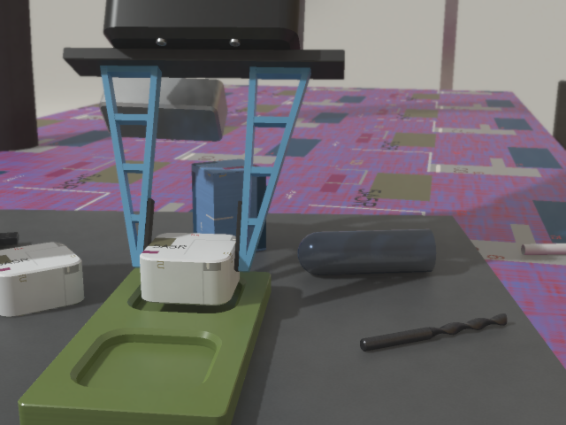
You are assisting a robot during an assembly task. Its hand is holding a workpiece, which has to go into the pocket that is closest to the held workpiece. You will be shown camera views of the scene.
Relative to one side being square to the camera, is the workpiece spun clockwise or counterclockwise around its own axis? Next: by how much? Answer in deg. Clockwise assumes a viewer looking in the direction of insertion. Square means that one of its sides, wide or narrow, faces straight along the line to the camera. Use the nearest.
13.0 degrees clockwise

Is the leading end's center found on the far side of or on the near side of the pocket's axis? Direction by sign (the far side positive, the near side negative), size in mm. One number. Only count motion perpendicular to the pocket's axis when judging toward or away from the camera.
0

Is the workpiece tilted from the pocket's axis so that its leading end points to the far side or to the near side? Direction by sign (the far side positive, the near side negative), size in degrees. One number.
0.0

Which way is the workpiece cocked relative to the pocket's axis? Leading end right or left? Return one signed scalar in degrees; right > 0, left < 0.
0.0

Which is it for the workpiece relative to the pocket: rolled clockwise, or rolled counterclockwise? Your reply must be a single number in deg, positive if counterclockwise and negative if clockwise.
0.0

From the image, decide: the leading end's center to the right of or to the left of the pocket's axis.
right

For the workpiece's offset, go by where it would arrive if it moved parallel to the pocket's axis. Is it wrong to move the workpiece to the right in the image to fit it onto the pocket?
Yes
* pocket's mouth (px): (189, 291)
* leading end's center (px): (192, 288)
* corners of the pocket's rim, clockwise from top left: (153, 272), (245, 276), (230, 312), (125, 308)
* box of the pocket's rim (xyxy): [125, 272, 245, 312]
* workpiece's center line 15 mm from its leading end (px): (191, 257)
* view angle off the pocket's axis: 68.8 degrees
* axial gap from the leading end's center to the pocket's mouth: 1 mm
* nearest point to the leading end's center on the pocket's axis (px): (189, 288)
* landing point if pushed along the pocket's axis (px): (192, 291)
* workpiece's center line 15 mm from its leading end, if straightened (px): (191, 257)
